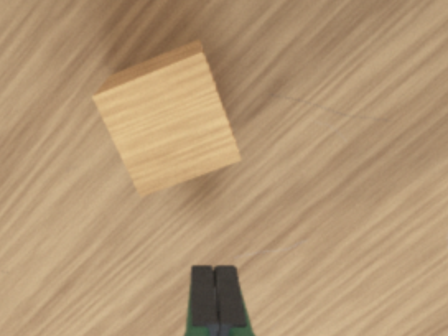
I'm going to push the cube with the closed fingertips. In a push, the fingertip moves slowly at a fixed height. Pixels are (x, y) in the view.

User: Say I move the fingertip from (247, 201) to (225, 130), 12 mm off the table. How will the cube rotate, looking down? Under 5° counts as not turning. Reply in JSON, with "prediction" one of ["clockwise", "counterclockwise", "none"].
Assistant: {"prediction": "counterclockwise"}

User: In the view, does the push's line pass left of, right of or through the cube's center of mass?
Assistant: Right of it

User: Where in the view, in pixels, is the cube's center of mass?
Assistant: (171, 115)

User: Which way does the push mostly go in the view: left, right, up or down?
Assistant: up
